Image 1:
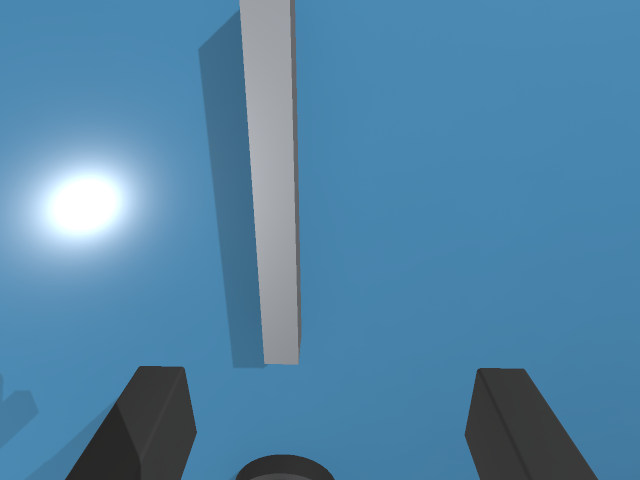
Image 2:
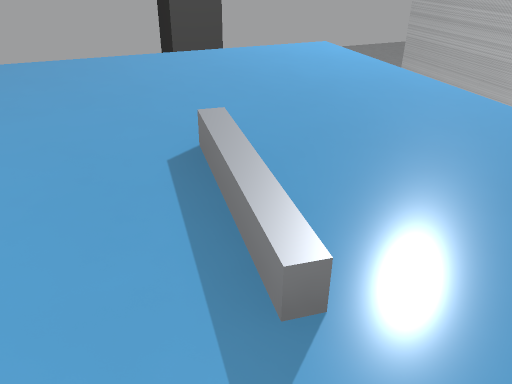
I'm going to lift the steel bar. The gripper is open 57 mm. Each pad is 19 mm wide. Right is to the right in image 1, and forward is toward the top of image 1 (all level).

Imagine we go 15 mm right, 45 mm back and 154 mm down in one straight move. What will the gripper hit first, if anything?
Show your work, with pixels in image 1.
Path of the gripper's tip: (329, 403) to (354, 256)
Height above the table: 172 mm to 18 mm
After 149 mm, a finger hits the steel bar at (296, 275).
Answer: The steel bar
